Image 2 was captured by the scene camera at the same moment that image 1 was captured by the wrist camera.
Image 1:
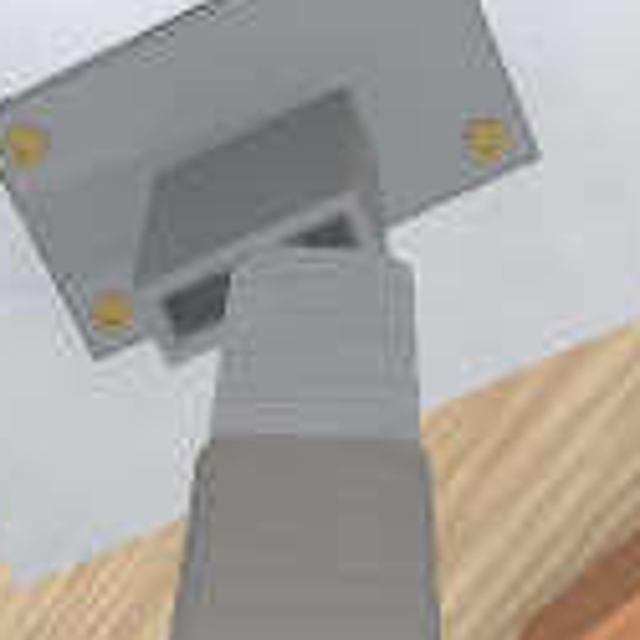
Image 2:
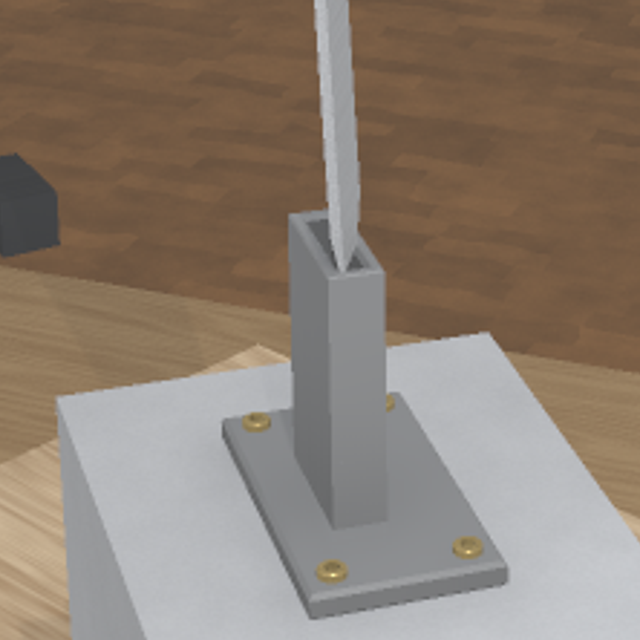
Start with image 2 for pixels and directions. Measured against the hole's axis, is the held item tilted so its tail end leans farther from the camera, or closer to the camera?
Farther

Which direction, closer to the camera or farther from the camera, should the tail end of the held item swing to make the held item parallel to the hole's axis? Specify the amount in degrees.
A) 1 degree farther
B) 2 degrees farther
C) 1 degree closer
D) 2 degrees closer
D

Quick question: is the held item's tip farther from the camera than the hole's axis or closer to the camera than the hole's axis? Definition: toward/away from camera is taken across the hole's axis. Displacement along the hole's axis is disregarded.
Closer

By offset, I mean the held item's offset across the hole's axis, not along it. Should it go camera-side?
No.

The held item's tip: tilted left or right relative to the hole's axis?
Right

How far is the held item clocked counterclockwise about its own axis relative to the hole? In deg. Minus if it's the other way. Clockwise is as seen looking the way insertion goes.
-25

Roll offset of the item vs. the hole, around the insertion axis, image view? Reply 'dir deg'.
cw 25
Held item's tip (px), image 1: [323, 250]
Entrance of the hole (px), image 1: [260, 280]
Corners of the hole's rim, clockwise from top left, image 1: [161, 303], [342, 220], [359, 258], [180, 340]
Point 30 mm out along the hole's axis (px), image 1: [255, 372]
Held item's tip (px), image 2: [348, 257]
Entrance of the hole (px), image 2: [335, 241]
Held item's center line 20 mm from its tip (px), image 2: [341, 148]
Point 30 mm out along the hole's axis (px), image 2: [332, 79]
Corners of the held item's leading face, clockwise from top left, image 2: [351, 243], [356, 243], [345, 272], [339, 272]
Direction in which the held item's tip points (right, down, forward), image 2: [0.03, 0.94, 0.35]
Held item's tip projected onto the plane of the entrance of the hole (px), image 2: [348, 259]
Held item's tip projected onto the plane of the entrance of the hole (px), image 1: [323, 249]
